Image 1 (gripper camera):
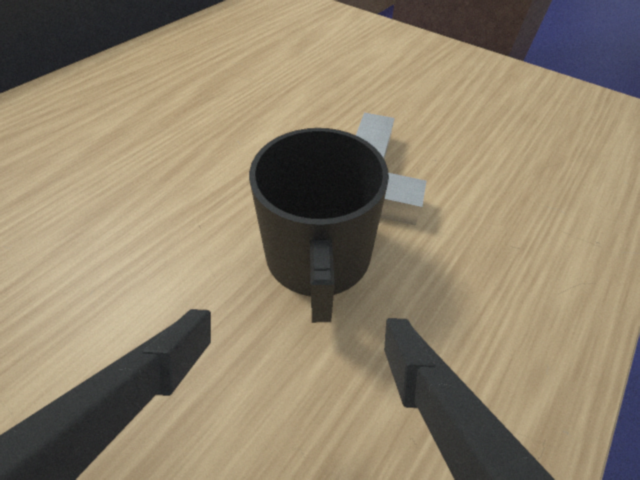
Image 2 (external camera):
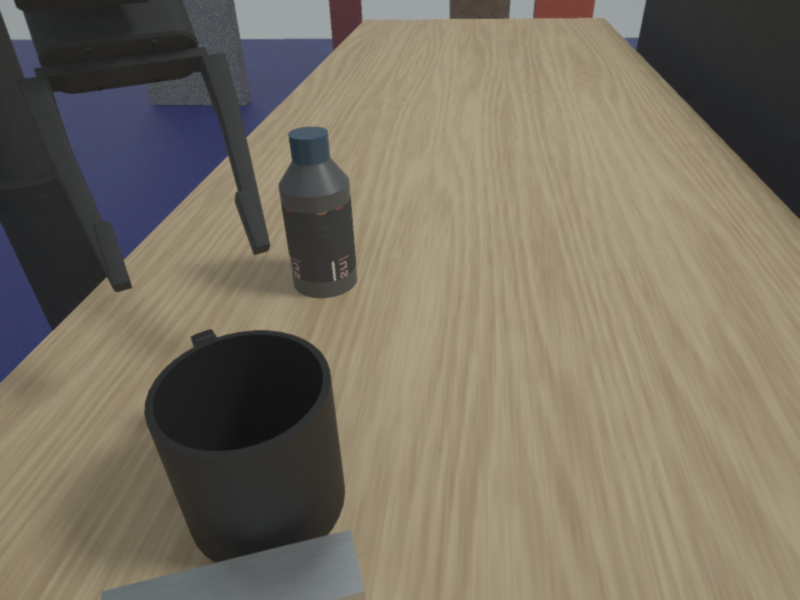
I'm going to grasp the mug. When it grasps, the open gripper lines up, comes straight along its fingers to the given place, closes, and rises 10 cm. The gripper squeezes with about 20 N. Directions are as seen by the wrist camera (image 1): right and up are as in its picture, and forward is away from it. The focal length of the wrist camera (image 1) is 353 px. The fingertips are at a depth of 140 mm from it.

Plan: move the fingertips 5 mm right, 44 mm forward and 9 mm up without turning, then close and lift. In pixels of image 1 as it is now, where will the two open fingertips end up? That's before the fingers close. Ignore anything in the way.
(246, 288) and (378, 294)

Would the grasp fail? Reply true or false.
false

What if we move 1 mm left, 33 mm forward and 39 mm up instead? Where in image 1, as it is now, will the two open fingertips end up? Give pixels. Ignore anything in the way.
(229, 230) and (370, 236)

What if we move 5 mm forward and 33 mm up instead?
(215, 243) and (382, 250)

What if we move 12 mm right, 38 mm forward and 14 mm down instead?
(258, 335) and (395, 341)

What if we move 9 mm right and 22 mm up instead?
(232, 270) and (406, 278)
